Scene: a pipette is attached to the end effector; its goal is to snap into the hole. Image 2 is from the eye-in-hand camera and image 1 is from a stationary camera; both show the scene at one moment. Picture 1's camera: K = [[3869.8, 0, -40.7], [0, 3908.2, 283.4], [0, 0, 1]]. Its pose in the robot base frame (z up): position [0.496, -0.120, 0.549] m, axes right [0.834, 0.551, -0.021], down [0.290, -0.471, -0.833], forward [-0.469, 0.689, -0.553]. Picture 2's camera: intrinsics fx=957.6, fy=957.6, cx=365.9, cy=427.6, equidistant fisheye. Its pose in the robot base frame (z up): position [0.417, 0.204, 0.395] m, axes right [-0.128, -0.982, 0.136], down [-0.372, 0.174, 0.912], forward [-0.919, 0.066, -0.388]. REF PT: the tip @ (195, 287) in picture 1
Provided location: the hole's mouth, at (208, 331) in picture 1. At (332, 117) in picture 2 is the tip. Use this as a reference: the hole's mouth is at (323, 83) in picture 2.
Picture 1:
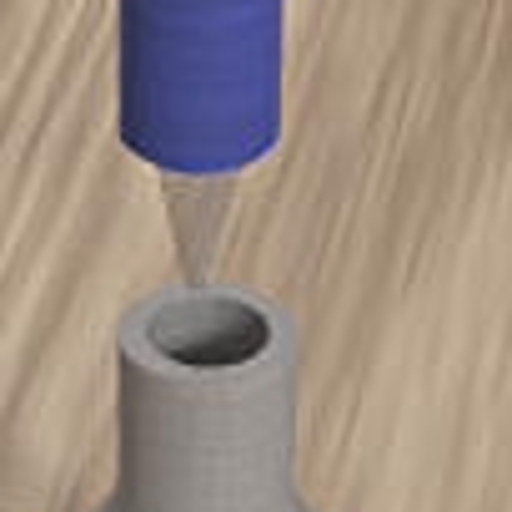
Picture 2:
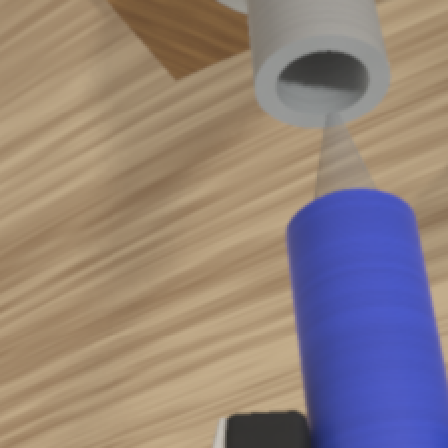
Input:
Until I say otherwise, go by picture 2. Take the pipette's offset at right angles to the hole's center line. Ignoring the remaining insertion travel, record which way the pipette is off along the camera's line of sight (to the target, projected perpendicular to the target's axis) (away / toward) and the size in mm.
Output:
Away, 1.4 mm

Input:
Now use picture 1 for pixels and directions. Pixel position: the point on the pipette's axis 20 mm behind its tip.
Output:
(198, 141)

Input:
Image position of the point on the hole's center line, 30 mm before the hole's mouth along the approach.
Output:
(211, 113)

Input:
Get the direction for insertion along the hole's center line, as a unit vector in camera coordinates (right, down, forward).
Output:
[0.02, 0.83, 0.55]

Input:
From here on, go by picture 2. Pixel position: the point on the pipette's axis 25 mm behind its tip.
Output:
(353, 248)

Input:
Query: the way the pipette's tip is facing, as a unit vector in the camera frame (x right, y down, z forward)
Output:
[-0.14, -0.91, 0.39]

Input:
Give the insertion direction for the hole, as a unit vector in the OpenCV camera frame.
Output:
[-0.14, -0.91, 0.39]

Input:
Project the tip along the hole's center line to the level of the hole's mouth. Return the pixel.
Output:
(328, 88)

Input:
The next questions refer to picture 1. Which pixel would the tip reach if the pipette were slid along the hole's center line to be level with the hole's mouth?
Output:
(195, 330)
